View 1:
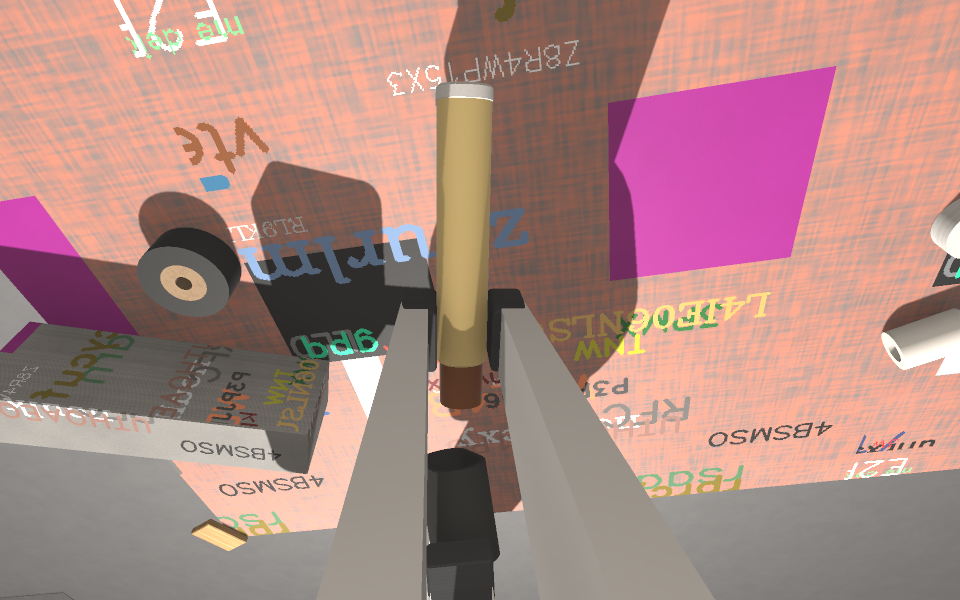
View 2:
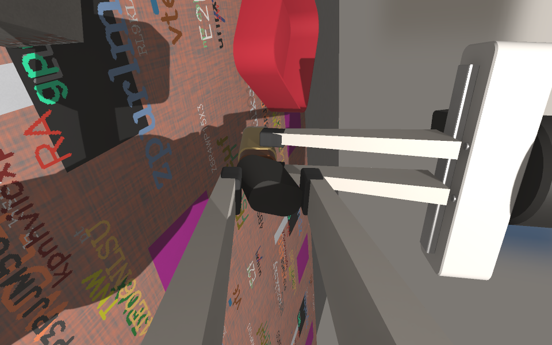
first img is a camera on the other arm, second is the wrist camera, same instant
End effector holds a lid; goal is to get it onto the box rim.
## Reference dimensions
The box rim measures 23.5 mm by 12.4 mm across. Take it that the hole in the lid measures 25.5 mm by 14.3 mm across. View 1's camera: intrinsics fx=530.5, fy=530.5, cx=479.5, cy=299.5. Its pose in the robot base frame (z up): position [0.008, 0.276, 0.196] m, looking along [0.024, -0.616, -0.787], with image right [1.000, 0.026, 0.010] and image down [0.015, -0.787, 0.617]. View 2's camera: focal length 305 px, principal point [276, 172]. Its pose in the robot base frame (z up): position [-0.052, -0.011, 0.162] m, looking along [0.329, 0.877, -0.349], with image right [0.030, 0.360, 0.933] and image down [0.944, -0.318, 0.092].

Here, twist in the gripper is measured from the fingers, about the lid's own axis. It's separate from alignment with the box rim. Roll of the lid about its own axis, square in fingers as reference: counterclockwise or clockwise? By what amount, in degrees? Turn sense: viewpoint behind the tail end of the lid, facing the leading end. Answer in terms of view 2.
Clockwise, 22.2 degrees
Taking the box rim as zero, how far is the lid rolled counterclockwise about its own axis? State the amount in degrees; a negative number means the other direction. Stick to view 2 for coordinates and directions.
-21.0
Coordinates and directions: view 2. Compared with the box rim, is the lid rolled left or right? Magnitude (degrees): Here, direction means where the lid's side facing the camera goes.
Right, 21.0 degrees
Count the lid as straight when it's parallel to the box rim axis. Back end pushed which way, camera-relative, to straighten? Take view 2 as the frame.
Toward the camera.
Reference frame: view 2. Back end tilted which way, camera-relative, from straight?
Away from the camera.
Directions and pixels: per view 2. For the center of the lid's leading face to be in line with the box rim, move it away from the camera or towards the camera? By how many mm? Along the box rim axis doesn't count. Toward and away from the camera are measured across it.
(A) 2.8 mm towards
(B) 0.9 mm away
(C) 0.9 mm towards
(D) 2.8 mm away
D
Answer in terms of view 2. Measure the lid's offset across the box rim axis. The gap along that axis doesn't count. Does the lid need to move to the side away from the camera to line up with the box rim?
Yes
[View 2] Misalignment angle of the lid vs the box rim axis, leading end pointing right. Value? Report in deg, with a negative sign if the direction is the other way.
-15.0
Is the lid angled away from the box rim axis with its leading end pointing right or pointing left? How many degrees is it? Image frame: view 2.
Left, 15.0 degrees
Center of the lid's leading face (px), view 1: [450, 458]
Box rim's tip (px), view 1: [459, 392]
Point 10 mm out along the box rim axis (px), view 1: [459, 422]
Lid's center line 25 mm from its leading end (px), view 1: [462, 537]
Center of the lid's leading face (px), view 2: [260, 171]
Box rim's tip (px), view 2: [257, 164]
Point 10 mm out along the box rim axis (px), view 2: [257, 169]
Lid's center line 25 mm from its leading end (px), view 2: [274, 195]
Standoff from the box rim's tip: 21.7 mm
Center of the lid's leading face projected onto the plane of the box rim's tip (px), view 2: [259, 160]
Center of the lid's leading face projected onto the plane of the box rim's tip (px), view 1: [450, 394]
